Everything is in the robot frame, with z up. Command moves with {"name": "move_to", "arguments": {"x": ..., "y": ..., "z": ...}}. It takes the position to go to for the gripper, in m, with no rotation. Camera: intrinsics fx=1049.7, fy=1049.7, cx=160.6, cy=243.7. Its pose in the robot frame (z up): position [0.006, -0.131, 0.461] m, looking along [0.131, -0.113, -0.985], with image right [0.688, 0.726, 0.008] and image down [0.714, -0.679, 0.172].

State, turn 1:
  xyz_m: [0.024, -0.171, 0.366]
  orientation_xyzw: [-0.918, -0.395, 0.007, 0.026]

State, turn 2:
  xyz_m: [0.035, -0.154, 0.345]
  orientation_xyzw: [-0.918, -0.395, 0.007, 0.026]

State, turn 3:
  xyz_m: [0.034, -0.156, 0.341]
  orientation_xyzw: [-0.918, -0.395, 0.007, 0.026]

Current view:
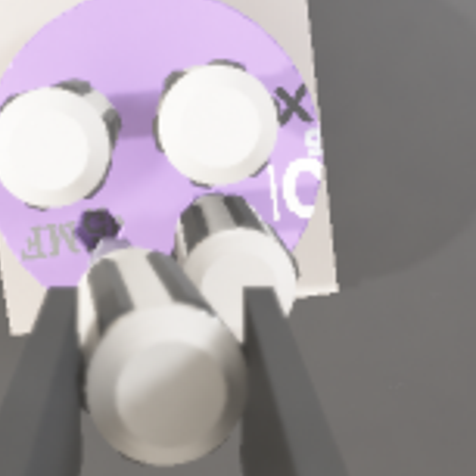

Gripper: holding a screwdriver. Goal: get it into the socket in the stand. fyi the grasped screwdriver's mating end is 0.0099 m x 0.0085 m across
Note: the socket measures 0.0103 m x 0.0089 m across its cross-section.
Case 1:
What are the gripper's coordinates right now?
[0.034, -0.156, 0.341]
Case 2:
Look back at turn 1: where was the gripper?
[0.024, -0.171, 0.366]
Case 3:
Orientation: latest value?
[-0.918, -0.395, 0.007, 0.026]
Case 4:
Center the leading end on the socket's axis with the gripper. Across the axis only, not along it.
{"name": "move_to", "arguments": {"x": 0.031, "y": -0.160, "z": 0.341}}
